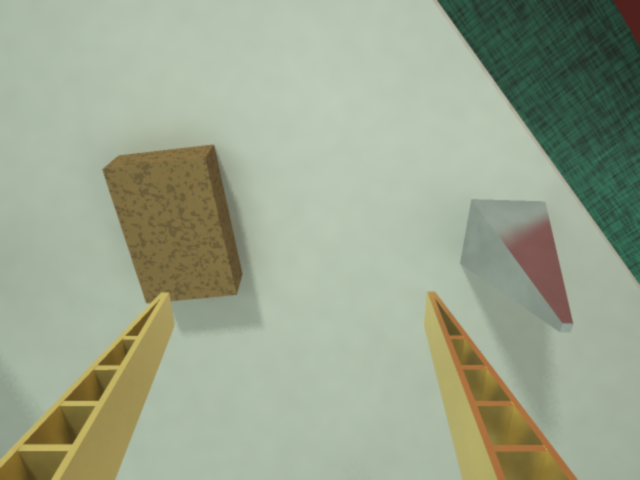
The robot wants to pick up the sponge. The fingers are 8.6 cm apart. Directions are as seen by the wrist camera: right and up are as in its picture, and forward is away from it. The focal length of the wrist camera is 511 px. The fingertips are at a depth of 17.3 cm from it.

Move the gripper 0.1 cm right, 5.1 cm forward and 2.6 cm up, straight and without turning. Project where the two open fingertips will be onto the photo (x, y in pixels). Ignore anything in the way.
(206, 234) and (402, 233)

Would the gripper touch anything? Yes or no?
No

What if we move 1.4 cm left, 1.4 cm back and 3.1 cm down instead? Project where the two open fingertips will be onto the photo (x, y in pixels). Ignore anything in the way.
(114, 415) and (390, 415)

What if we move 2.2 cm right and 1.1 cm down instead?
(237, 341) and (491, 341)

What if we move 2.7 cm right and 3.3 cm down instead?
(251, 404) and (505, 404)
